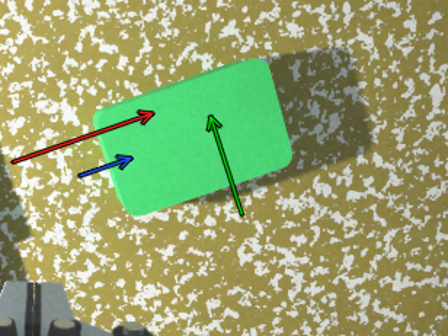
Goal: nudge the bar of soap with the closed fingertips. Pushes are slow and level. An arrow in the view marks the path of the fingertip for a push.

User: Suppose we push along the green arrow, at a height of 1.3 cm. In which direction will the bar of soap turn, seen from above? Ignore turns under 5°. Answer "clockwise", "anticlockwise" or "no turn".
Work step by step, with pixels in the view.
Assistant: The push goes from (241, 214) to (210, 116).
In the view, it goes mostly up.
The center of mass is at (188, 137).
The push's line passes right of the center of mass.
Pushing up, right of the center of mass, turns it counterclockwise.
Answer: anticlockwise
